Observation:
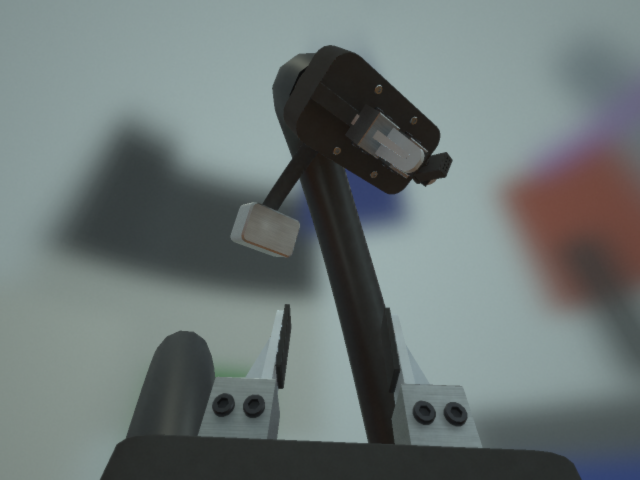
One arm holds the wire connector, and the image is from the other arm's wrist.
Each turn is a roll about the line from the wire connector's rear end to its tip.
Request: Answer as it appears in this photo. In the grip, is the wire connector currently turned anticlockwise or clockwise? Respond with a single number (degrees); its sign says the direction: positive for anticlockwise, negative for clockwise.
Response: -14

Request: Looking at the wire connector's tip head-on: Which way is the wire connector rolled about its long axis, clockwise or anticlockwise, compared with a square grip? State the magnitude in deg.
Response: 14 degrees clockwise
